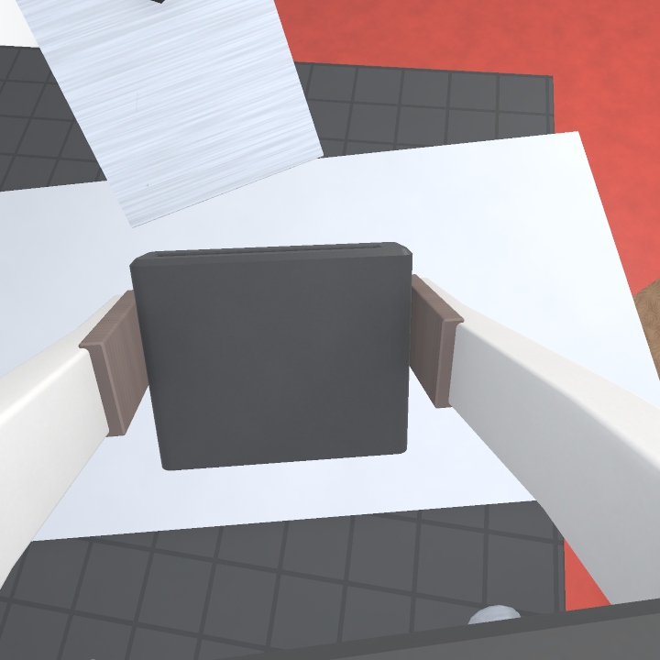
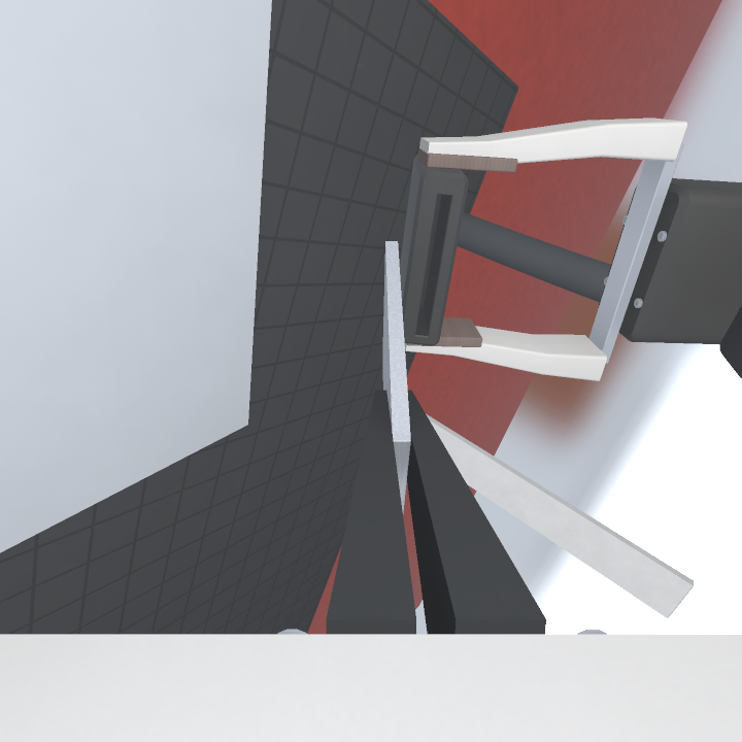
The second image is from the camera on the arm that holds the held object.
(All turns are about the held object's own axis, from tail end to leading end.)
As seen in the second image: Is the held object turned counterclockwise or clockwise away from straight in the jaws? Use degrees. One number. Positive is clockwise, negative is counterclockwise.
0

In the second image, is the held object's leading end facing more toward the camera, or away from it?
Away
